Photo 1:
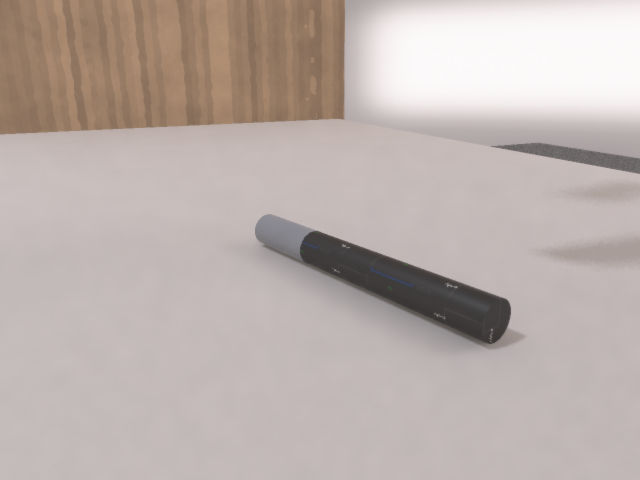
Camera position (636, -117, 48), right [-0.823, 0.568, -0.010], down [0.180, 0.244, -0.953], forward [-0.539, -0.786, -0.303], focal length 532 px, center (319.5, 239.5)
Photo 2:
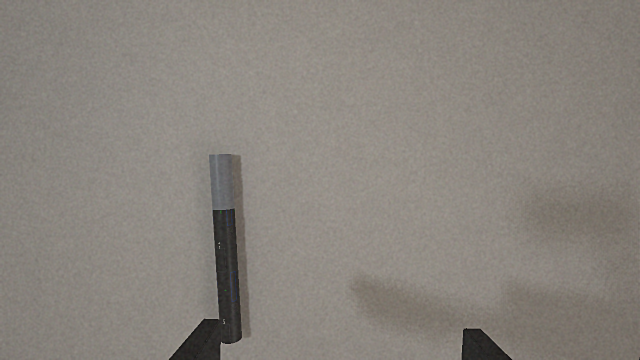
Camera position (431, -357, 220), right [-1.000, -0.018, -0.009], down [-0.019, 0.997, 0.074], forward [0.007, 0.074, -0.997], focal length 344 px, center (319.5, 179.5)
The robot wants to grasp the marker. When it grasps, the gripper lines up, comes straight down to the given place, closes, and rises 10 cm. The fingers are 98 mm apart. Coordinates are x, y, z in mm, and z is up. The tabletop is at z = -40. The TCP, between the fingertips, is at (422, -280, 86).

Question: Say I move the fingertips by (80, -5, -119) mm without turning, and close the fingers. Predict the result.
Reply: It's held firmly, and lifts cleanly.

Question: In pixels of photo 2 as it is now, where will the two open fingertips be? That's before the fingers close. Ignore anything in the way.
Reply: (162, 245) and (292, 250)
